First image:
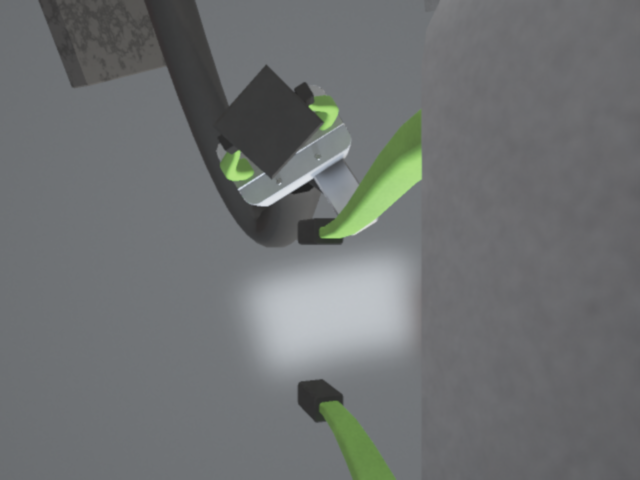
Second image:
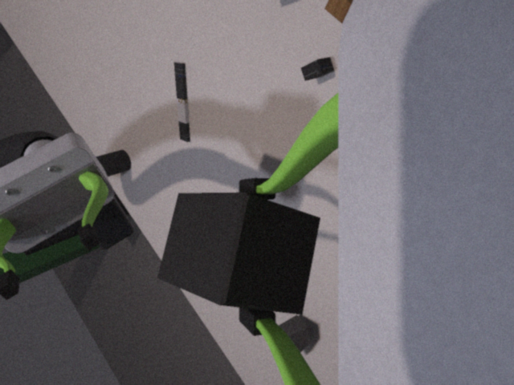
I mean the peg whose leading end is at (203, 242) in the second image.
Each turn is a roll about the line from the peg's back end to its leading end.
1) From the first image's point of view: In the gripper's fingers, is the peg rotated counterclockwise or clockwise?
Counterclockwise
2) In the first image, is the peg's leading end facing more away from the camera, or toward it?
Toward
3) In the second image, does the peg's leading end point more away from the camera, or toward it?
Away
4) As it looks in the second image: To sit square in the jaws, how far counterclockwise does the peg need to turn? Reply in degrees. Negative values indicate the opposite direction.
15
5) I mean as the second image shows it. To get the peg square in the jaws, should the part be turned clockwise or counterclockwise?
Counterclockwise
